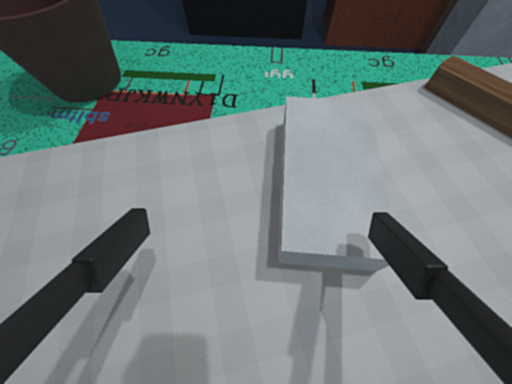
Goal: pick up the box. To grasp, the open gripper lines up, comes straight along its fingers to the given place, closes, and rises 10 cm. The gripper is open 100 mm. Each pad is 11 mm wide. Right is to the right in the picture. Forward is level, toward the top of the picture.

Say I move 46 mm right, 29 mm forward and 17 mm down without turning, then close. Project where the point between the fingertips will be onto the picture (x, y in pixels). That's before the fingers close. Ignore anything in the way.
[339, 186]

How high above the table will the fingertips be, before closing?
27 mm

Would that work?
Yes
